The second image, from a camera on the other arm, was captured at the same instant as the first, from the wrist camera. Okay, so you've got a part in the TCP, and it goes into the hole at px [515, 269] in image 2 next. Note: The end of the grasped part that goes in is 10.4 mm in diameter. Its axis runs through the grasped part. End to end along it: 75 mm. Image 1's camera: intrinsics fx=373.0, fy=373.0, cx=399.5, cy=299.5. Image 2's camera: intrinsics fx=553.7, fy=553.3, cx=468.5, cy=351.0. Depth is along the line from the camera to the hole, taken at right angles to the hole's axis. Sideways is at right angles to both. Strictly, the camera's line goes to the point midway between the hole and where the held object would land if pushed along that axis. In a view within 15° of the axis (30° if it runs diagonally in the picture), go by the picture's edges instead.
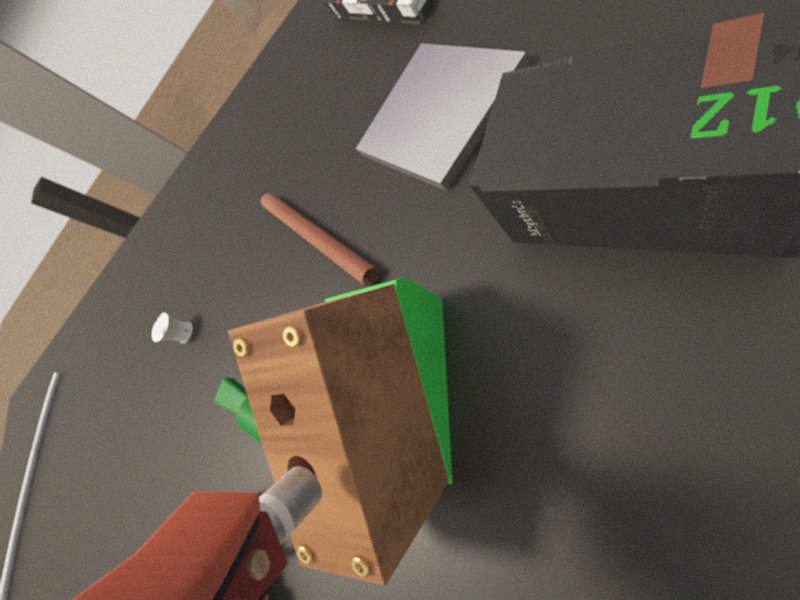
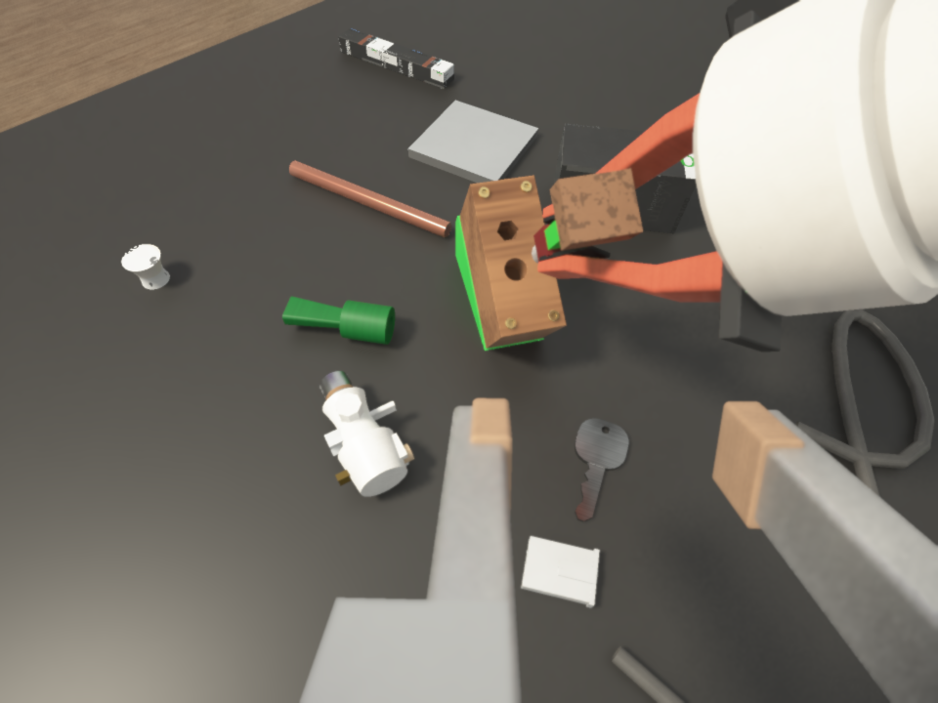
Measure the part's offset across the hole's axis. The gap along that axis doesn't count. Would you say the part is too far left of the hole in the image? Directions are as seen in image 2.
No

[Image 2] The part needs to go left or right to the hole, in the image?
Left

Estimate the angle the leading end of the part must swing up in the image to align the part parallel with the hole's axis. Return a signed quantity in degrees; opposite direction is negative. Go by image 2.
-4.3

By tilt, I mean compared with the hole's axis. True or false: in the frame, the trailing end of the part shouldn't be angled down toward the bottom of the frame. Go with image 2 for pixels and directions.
True

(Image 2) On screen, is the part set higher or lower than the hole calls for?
higher

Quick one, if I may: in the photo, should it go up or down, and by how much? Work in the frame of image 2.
Down, 5 mm

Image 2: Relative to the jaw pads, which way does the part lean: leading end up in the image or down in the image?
up
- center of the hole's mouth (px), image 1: (301, 474)
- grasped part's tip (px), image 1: (306, 484)
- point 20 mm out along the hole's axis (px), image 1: (241, 524)
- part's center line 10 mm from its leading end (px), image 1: (275, 515)
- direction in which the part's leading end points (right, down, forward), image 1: [0.48, -0.26, 0.84]
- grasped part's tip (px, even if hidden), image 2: (542, 253)
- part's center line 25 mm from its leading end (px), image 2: (557, 241)
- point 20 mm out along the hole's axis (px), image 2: (525, 257)
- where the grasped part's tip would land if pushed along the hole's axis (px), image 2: (537, 259)
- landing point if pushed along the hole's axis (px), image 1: (329, 464)
